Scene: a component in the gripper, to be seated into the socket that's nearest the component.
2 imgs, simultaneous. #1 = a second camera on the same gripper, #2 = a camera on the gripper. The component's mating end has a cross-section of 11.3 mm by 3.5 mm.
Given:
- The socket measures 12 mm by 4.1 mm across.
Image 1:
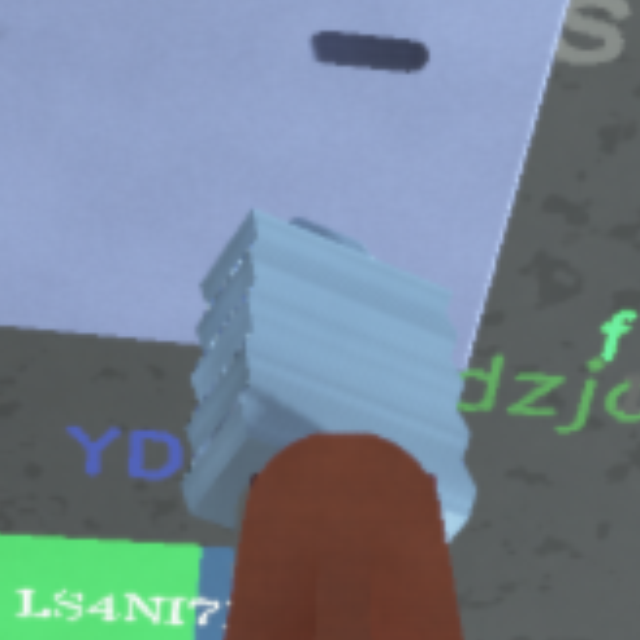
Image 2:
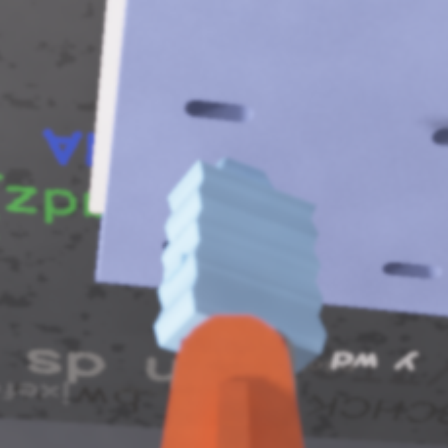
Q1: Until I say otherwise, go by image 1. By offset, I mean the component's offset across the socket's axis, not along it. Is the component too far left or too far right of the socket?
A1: left

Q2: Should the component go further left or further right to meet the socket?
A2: right

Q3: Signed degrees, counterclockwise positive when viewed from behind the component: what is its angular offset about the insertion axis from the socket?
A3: -21

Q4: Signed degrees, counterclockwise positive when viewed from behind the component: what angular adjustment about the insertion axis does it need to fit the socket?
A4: +21

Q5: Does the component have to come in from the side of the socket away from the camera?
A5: Yes

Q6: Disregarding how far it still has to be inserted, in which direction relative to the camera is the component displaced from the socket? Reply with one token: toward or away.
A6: away

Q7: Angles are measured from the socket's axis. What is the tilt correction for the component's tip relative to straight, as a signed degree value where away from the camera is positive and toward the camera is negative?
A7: -4°

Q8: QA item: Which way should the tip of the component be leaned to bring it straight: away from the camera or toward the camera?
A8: The tip should be leaned 4° toward the camera.

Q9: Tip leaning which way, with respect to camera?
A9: Away from the camera.
